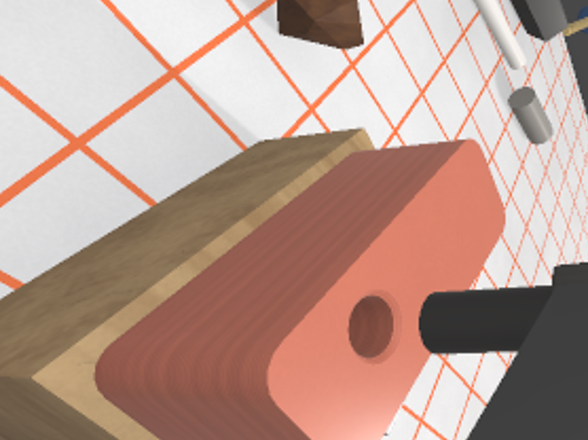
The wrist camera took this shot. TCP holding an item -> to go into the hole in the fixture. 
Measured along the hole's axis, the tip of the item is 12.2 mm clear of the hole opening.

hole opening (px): [377, 326]
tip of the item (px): [435, 323]
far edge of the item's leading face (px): [450, 323]
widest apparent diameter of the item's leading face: 60 px
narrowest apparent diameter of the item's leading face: 33 px
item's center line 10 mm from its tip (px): [490, 320]
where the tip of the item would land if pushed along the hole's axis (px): [373, 323]
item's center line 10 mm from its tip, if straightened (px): [488, 322]
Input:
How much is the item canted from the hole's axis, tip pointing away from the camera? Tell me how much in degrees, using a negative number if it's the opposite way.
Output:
-3
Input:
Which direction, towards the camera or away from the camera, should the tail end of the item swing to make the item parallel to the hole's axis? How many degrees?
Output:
3° towards
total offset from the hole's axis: 1 mm
